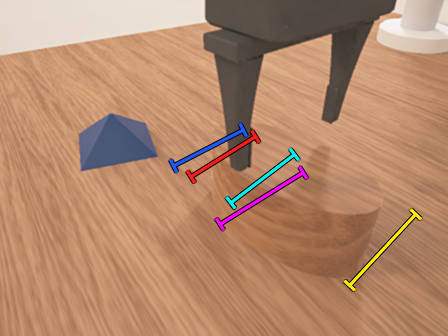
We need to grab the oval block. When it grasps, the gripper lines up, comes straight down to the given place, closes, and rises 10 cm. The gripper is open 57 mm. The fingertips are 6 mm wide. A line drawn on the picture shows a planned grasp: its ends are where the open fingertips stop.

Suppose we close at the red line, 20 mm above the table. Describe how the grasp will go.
A finger catches its edge, and pushes it aside.
